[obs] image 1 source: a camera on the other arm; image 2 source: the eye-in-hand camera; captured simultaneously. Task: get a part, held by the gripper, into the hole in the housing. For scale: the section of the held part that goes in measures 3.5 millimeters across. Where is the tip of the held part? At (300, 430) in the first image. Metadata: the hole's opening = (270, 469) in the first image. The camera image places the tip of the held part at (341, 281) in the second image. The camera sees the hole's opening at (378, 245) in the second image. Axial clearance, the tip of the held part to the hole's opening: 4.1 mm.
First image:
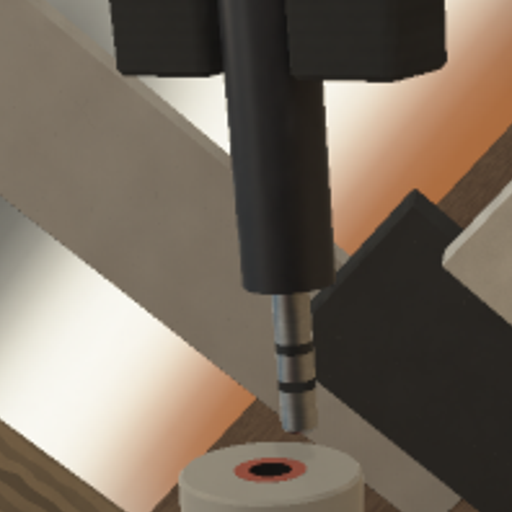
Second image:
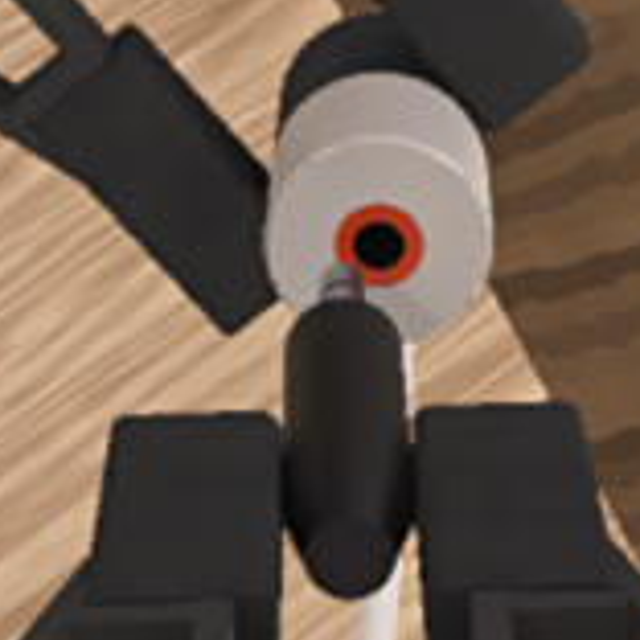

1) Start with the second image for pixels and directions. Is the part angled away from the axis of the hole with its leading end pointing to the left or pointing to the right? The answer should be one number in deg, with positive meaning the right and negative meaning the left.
-1.4
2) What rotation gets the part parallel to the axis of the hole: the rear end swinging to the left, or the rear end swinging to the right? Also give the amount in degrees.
1.4° left
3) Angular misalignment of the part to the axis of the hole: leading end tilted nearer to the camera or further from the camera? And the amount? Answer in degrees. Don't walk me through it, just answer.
2.1° further
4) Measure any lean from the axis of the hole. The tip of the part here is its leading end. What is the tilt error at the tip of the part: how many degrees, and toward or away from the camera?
2.1° away from the camera
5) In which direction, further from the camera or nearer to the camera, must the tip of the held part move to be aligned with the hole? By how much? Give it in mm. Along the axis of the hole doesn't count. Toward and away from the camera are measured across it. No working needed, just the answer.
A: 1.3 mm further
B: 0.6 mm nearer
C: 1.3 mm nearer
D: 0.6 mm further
C
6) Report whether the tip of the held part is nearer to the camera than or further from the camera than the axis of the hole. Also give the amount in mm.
1.3 mm further
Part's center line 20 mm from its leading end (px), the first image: (284, 215)
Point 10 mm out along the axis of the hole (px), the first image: (266, 367)
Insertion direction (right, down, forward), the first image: [0.03, 0.90, 0.44]
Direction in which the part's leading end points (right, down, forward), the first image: [0.07, 0.89, 0.45]
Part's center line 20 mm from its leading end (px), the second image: (344, 386)
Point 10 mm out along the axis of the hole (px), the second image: (378, 297)
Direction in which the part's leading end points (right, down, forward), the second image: [-0.02, -0.42, 0.91]
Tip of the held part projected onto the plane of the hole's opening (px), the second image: (342, 261)
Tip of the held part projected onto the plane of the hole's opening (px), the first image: (301, 471)
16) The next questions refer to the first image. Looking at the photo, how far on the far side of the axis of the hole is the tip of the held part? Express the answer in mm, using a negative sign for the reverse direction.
-0.8
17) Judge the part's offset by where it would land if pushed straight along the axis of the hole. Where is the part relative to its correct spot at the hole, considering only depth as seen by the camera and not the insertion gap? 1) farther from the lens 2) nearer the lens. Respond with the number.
2
